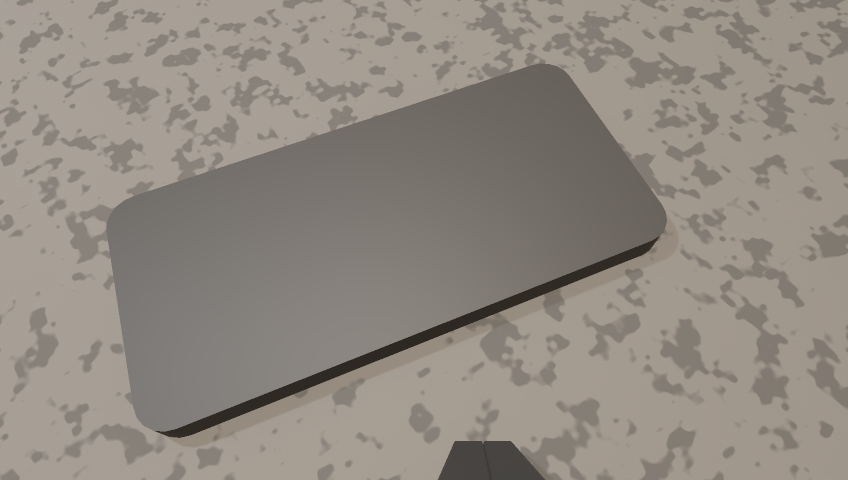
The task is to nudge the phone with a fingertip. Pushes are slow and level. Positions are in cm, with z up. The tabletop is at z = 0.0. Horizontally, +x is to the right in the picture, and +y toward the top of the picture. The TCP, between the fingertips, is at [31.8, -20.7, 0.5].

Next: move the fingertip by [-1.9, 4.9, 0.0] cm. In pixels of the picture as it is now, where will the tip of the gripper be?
[407, 272]

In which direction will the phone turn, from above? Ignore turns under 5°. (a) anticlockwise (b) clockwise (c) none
c
